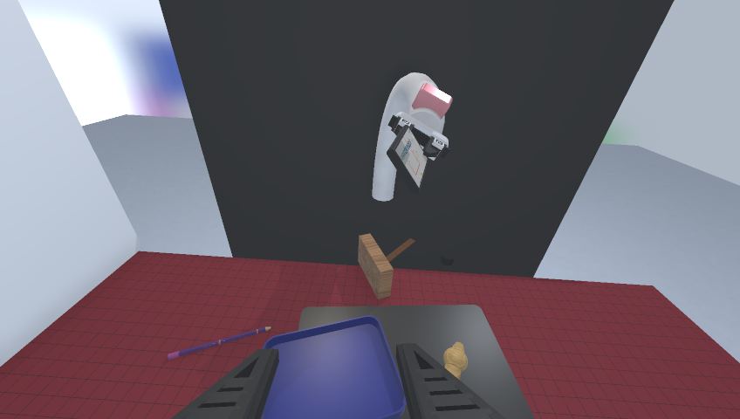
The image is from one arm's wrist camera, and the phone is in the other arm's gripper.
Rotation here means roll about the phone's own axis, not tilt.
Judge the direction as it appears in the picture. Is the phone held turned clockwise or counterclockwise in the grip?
clockwise
